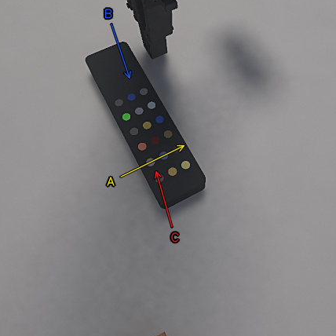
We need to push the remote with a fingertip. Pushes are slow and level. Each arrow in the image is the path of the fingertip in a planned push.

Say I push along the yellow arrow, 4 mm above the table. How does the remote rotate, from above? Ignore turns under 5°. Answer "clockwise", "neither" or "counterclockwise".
counterclockwise
